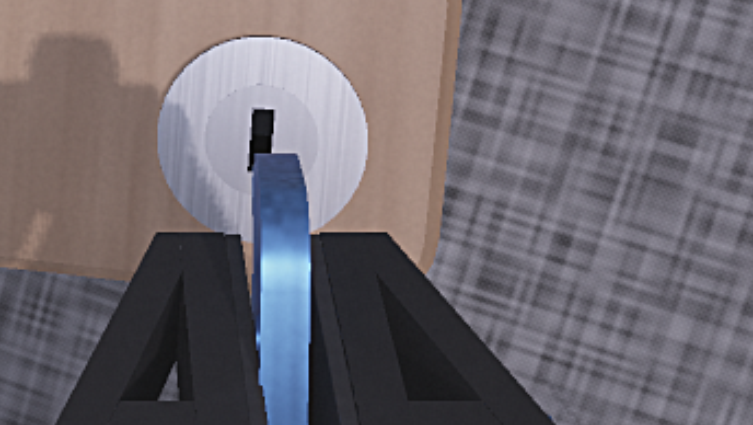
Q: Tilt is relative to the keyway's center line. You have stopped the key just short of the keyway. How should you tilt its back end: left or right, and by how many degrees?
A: Left, 2°

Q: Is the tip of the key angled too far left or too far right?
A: Too far left

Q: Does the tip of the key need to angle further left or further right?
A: Further right

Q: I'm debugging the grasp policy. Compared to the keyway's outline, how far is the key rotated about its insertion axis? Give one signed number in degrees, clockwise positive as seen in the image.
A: -4°
